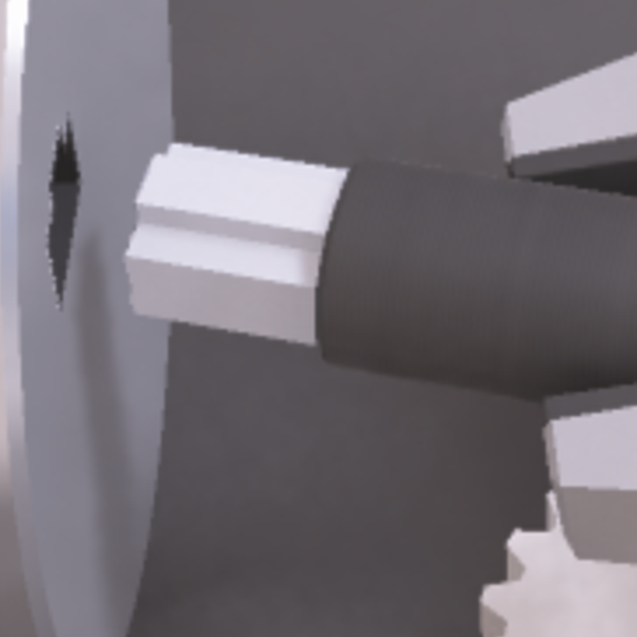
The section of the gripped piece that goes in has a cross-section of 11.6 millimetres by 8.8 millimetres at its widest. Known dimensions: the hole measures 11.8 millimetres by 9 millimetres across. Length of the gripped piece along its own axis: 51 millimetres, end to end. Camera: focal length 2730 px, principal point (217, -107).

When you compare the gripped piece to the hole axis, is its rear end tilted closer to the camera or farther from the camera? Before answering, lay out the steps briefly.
If it were straight, the gripped piece would be seen about 82° from end-on
It's seen about 74° from end-on
Its rear end leans 82 - 74 = 8° closer to the camera, so its leading end points farther from the camera
Answer: closer
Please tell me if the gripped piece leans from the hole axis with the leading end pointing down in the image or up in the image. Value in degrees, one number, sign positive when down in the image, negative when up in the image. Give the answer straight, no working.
-9
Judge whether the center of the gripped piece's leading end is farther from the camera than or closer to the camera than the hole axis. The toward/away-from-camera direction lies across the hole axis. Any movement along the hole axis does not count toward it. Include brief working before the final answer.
Leading end at (150, 226), hole at (64, 210)
Gap along the axis ≈ 5.6 mm
Pushed straight in, it lands at (78, 226)
Its miss has a component of 14.9 px farther from the camera
Scale that way ≈ 2.31 px/mm
Offset = 14.9 / 2.31 = 6.5 mm
Answer: farther
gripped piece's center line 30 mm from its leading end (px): (540, 292)
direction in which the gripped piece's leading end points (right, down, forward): [-0.95, -0.13, 0.27]
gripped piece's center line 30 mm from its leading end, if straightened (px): (548, 229)
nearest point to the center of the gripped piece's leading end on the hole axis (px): (138, 211)
